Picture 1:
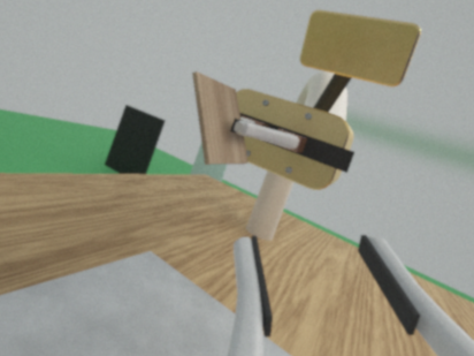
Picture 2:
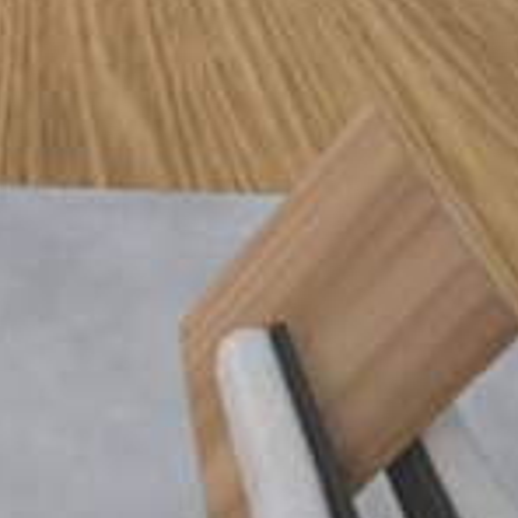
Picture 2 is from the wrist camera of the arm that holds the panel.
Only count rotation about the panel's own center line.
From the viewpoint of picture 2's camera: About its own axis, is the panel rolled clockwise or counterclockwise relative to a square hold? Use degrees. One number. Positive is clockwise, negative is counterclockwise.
+32
